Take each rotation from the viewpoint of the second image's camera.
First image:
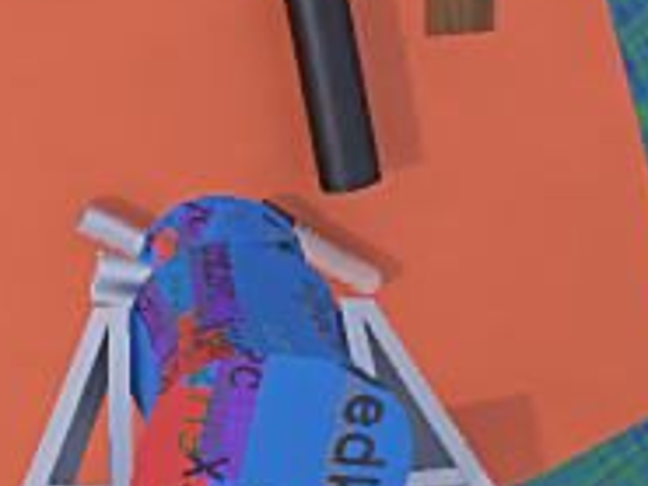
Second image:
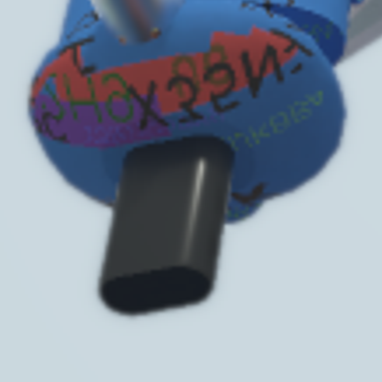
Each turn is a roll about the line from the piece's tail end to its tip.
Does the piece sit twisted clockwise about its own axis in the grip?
No
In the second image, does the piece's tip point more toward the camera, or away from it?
Toward
